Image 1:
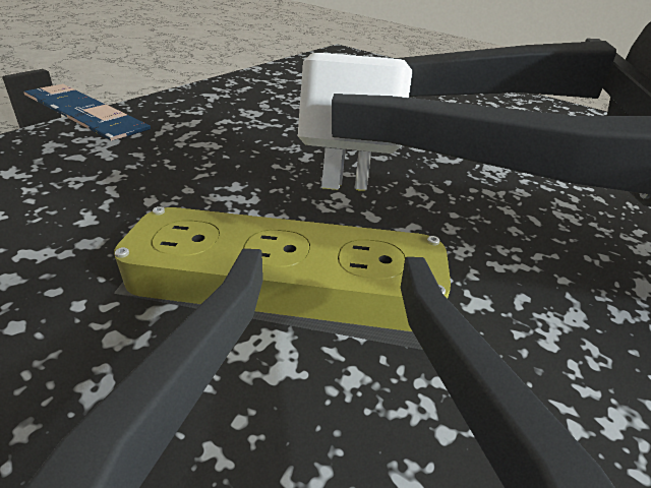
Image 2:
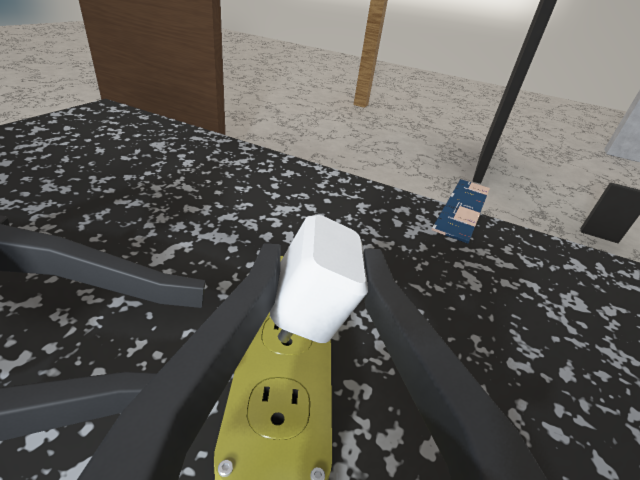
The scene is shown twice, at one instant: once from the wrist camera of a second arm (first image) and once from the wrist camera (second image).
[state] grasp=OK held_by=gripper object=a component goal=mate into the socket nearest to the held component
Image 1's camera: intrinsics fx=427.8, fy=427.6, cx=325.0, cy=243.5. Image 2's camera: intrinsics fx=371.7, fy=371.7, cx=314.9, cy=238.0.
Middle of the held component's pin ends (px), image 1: [345, 188]
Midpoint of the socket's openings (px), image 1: [371, 258]
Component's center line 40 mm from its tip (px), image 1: [357, 77]
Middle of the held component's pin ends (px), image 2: [284, 327]
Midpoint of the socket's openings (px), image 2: [279, 405]
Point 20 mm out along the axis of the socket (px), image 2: [282, 375]
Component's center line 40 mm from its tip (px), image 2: [330, 257]
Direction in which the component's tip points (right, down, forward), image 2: [-0.46, 0.74, 0.49]
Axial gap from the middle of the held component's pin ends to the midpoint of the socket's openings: 33.2 mm
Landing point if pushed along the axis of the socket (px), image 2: [279, 379]
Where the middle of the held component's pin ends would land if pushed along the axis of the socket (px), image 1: [340, 256]
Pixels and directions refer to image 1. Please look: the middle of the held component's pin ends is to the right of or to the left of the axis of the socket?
Left
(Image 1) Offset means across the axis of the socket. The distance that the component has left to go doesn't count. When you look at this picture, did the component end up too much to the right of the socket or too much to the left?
left
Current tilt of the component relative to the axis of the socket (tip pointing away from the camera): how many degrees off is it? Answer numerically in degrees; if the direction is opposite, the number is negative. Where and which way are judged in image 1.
-21
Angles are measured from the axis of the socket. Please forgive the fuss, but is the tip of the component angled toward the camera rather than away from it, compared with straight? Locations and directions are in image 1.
Yes
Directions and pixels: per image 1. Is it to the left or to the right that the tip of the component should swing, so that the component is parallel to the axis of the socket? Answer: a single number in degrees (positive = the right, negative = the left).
1
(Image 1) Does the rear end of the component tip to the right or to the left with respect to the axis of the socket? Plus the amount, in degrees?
Right, 1 deg
